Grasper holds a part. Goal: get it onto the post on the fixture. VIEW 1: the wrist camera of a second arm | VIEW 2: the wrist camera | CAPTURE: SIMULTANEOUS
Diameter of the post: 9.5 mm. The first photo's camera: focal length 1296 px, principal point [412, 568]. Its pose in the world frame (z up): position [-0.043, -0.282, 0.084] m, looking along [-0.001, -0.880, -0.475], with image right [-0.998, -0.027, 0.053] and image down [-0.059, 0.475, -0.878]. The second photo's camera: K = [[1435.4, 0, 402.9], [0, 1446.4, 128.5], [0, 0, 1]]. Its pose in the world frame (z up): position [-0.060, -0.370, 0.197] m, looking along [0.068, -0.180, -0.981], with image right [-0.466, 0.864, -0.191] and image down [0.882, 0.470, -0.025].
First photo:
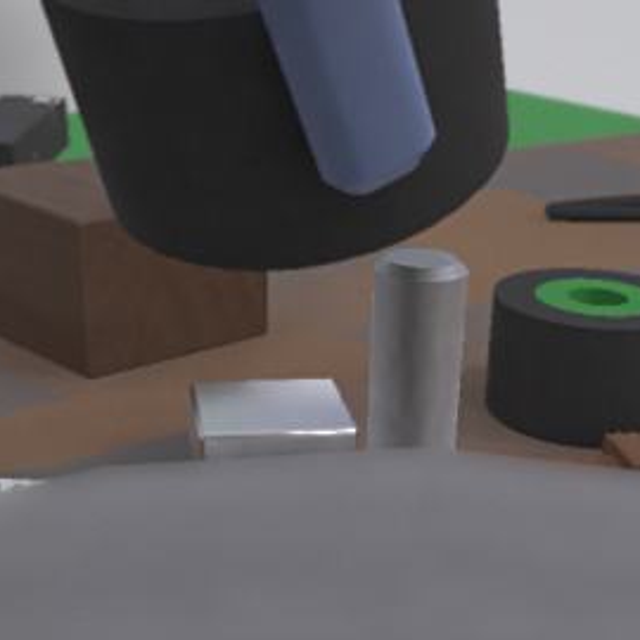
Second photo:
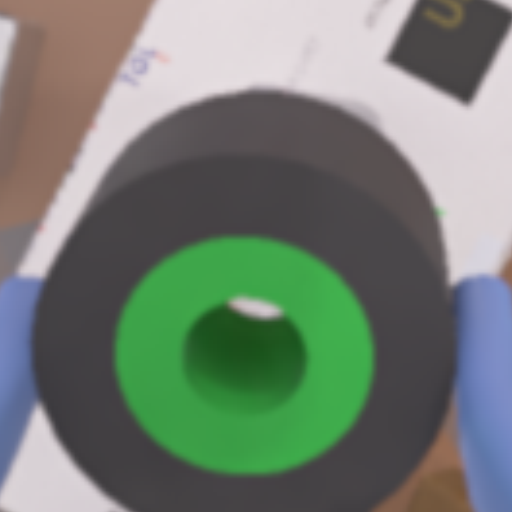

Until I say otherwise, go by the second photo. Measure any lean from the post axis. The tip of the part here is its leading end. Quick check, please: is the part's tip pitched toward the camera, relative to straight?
No
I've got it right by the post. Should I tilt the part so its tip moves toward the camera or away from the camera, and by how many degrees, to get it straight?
Tip toward the camera, 10°
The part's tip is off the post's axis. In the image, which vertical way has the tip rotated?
Up
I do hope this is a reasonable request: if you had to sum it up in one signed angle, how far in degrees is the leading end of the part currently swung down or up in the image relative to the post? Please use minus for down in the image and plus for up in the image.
+19°
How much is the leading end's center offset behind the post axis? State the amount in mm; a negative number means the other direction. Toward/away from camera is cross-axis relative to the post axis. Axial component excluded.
-3
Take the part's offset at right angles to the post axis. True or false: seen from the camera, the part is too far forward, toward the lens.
True
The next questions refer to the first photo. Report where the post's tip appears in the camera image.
[421, 257]
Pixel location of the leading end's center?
[309, 160]
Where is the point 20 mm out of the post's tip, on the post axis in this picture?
[433, 43]
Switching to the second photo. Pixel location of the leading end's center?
[264, 265]
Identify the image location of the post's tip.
[261, 127]
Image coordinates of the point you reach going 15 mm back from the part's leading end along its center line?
[251, 328]
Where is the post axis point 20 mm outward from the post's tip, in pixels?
[199, 121]
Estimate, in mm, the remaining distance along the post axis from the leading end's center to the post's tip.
11 mm
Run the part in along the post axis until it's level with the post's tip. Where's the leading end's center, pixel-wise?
[293, 258]
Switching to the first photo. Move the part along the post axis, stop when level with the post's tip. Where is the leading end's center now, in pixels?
[307, 278]
